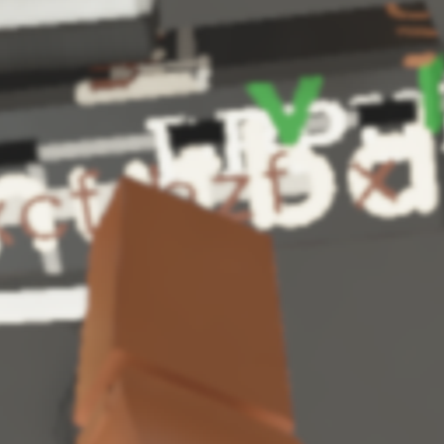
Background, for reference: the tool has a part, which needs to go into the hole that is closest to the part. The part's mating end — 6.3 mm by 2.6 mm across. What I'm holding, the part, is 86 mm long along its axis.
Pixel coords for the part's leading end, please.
(181, 205)

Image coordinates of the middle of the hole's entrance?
(196, 134)

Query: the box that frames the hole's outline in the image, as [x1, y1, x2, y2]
[166, 118, 227, 149]

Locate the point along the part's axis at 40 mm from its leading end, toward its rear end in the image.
(184, 422)

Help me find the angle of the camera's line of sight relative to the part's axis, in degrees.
29 deg

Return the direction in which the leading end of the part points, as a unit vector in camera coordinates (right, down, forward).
[0.03, -0.33, 0.94]

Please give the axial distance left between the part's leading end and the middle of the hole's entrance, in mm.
18.1 mm

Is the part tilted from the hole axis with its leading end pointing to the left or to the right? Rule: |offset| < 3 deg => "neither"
neither

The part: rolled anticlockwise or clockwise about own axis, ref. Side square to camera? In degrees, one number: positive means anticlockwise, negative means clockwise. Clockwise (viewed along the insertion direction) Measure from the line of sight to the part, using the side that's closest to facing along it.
-26

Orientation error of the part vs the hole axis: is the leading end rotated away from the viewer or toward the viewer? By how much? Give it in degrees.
away, 1 deg

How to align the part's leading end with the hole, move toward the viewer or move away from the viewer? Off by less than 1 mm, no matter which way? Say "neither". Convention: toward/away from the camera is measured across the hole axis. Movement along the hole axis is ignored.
neither

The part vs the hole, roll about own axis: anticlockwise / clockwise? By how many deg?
clockwise, 33 deg

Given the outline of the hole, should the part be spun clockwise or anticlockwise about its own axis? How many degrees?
anticlockwise, 33 deg
